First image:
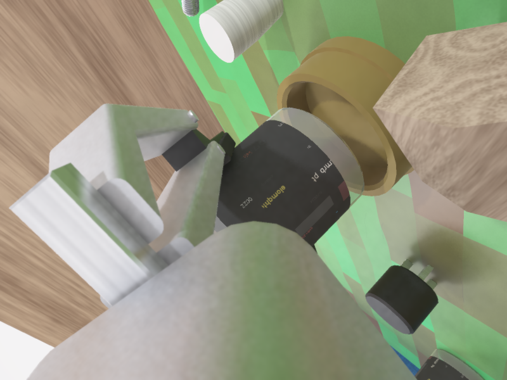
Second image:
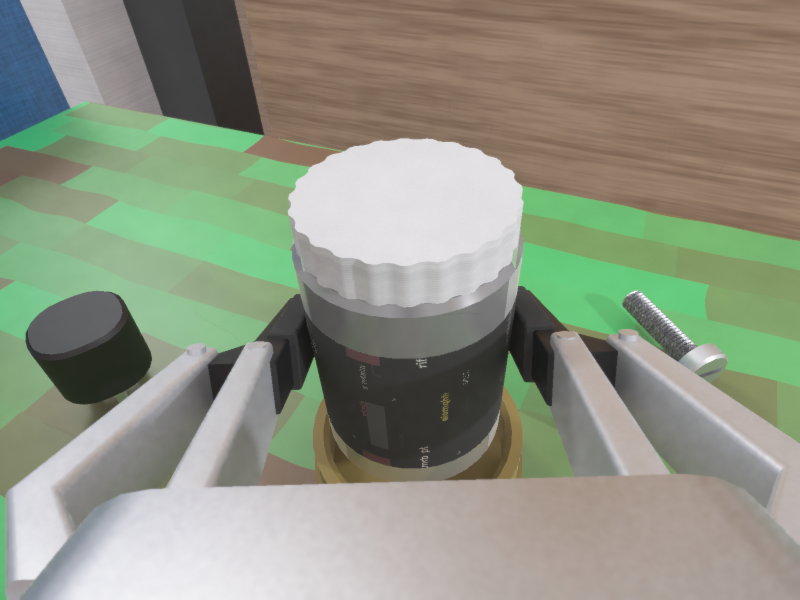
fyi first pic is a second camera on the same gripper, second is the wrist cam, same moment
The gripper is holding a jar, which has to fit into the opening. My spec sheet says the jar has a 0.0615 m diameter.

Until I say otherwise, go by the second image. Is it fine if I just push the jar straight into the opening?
Yes. It's lined up and straight, so slide it straight in.
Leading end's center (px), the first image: (317, 154)
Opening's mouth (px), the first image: (329, 139)
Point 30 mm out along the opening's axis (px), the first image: (290, 176)
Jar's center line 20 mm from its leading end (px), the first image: (291, 178)
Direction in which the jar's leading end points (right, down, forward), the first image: [0.72, -0.66, 0.23]
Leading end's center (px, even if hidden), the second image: (413, 409)
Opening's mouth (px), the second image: (416, 424)
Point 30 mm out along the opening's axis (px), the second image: (415, 374)
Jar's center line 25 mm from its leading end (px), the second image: (411, 365)
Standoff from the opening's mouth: 11.0 mm
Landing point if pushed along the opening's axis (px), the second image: (414, 426)
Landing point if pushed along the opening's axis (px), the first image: (331, 141)
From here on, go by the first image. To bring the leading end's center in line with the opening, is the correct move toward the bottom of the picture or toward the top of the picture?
Up
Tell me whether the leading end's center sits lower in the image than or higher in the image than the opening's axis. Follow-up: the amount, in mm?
Lower, 1.2 mm
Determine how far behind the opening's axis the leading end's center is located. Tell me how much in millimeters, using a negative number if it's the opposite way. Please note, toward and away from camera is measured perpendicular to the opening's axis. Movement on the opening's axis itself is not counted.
-0.5
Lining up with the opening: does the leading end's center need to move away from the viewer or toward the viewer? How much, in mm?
Away, 0.5 mm
